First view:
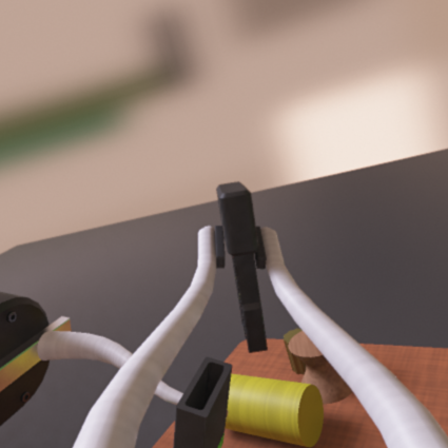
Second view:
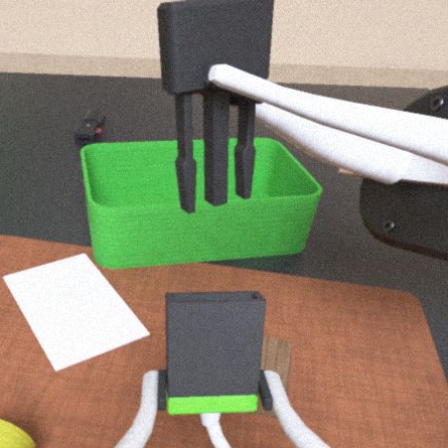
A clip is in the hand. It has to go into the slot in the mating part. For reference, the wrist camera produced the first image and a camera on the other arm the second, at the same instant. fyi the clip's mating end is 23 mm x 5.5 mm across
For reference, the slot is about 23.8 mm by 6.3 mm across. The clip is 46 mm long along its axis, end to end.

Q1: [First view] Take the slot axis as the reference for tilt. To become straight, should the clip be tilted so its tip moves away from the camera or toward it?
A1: It should be tilted so its tip moves away from the camera.
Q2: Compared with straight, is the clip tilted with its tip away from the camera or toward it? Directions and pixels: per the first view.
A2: It's tilted with its tip toward the camera.
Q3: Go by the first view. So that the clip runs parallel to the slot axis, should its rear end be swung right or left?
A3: right
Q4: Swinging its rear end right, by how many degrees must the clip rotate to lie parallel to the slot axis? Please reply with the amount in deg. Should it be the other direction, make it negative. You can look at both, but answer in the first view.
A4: 15
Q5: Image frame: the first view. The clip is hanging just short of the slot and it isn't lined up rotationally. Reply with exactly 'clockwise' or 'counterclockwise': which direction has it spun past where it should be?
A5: counterclockwise
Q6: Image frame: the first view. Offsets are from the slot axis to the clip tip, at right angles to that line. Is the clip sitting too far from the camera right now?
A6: No
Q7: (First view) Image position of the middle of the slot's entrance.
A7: [206, 384]
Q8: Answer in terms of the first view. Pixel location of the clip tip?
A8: [254, 336]
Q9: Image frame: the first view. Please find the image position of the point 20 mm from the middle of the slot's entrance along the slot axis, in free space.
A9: [211, 332]
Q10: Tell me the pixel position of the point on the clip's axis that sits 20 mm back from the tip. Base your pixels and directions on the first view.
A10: [244, 273]
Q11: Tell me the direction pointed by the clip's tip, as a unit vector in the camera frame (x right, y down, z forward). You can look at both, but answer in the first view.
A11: [0.16, 0.97, 0.16]
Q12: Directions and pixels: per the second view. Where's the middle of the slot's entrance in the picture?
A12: [214, 296]
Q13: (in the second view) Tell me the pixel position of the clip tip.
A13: [215, 202]
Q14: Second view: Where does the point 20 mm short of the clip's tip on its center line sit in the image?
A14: [216, 127]
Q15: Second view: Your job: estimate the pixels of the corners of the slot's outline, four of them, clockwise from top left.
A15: [172, 294], [253, 292], [258, 298], [173, 300]
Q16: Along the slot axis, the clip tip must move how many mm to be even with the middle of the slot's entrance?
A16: 24.1 mm
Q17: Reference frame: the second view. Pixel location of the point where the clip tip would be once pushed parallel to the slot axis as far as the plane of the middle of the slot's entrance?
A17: [213, 283]
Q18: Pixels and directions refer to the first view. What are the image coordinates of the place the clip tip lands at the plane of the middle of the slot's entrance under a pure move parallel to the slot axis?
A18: [245, 400]
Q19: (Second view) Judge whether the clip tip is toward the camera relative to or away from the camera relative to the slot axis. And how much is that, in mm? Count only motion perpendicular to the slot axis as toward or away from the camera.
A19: away, 14.1 mm
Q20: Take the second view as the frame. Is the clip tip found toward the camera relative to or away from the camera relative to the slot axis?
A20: away
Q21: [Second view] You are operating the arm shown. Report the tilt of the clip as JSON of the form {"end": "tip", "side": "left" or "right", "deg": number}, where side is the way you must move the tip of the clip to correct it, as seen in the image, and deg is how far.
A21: {"end": "tip", "side": "left", "deg": 2}
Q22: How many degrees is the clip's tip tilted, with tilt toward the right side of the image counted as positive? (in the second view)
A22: 2°
